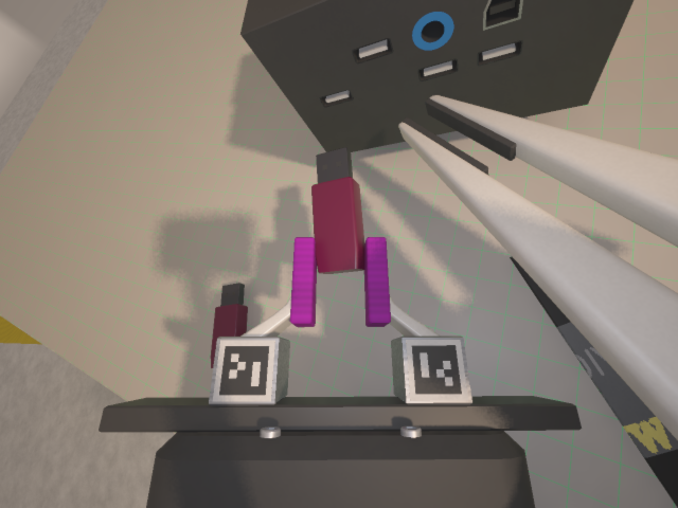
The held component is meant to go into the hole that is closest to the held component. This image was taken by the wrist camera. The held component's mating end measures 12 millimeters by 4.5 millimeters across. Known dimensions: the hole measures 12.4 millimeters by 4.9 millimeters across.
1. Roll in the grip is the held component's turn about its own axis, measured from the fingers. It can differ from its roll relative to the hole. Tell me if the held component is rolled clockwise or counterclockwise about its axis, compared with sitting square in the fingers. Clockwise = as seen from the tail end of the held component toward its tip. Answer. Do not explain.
Counterclockwise

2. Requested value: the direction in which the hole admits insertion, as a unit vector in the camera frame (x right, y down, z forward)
[0.05, -0.94, 0.34]

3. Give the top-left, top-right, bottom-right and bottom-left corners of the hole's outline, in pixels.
(319, 98), (348, 89), (353, 99), (324, 106)

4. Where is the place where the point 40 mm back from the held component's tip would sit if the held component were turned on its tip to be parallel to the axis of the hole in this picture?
(325, 260)

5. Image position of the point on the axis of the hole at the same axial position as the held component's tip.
(332, 156)

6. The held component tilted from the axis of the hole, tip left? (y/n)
Yes

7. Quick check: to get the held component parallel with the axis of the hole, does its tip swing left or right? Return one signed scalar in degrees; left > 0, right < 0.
-7

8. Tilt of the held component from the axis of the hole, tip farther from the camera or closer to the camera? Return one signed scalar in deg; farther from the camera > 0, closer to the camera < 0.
-8

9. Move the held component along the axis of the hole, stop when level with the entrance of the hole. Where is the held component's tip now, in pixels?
(337, 94)

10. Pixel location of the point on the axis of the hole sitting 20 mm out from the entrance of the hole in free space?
(333, 140)

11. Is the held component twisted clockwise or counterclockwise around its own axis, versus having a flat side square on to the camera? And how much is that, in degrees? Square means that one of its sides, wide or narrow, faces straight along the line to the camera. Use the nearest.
Counterclockwise, 21°

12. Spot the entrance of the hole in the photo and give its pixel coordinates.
(336, 98)

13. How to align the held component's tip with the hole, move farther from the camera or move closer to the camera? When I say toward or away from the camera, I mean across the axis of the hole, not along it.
Farther

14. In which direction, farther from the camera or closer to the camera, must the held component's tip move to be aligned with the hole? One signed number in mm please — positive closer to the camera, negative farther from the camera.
-2

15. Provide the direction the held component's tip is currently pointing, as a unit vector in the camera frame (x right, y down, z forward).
[-0.07, -0.98, 0.20]

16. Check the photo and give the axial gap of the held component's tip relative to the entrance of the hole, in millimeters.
27 mm
